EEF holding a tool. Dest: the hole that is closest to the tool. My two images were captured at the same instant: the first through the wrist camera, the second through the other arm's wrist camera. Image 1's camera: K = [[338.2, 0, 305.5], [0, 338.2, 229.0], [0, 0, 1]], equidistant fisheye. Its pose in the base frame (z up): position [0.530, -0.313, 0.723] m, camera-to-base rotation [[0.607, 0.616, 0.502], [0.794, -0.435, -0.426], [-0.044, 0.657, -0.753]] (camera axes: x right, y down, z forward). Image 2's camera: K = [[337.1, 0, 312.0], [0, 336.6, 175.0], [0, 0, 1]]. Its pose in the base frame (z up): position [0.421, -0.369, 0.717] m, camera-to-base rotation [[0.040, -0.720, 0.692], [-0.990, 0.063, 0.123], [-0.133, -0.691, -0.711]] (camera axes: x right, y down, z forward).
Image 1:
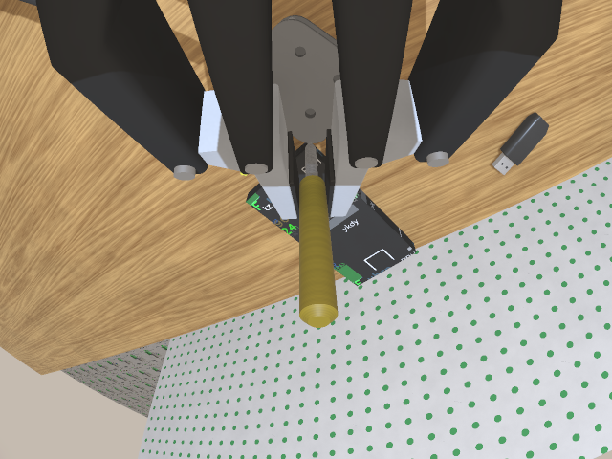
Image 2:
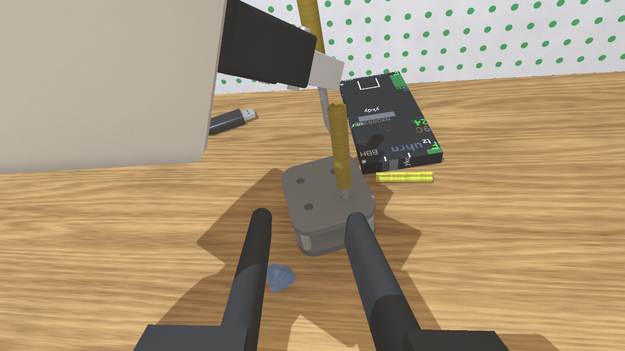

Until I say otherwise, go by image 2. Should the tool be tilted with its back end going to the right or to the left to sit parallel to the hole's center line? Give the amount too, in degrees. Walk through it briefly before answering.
Tip at (330, 132)
50 mm back along its center line: (316, 52)
If it were straight, that would be at (320, 54)
The difference has a component of 4.1 px to the left
At about 2.01 px/mm, that's 4.1 / 2.01 = 2.0 mm
Its back end leans asin(2.0 / 50) = 2° that way, so its tip points to the right
Answer: 2 degrees right

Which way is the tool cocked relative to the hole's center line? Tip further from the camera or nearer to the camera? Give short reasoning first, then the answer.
If it were straight, the tool would be seen about 51° from end-on
It's seen about 54° from end-on
Its back end leans 54 - 51 = 3° further from the camera, so its tip points nearer to the camera
Answer: Nearer
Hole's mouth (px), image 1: (310, 113)
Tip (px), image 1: (309, 142)
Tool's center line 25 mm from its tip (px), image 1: (311, 171)
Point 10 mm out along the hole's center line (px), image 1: (309, 120)
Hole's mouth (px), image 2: (334, 171)
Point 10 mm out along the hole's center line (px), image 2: (333, 160)
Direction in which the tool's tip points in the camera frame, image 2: [0.17, 0.71, 0.68]
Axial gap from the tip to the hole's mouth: 31.7 mm
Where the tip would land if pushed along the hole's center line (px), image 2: (334, 169)
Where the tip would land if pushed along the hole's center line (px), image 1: (312, 115)

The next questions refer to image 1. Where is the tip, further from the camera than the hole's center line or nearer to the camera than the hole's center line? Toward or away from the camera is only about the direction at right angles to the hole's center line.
Further

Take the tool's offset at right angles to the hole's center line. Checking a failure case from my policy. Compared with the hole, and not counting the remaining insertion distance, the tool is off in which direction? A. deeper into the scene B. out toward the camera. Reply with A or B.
A
